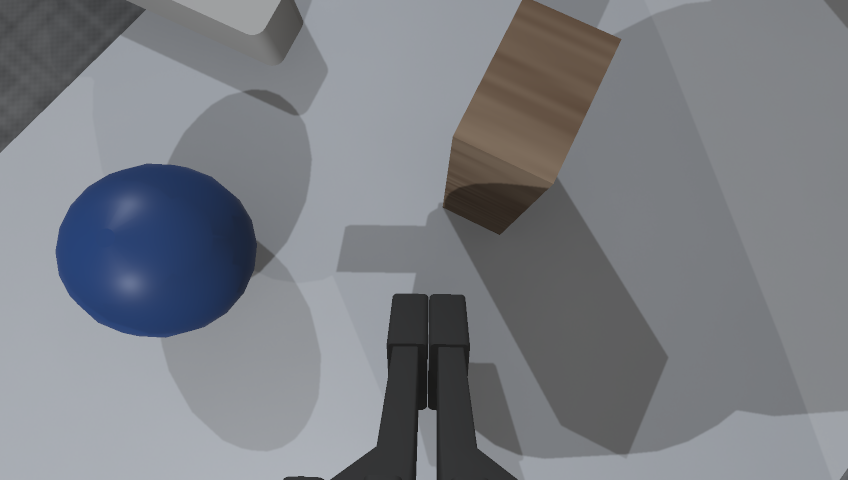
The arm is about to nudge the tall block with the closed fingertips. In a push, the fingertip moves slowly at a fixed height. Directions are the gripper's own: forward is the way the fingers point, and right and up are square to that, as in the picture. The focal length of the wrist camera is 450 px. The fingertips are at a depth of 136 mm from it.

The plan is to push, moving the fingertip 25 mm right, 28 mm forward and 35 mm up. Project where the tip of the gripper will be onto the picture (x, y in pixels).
(509, 184)

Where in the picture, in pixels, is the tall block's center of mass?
(508, 145)

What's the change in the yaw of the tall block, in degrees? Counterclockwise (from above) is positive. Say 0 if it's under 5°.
26
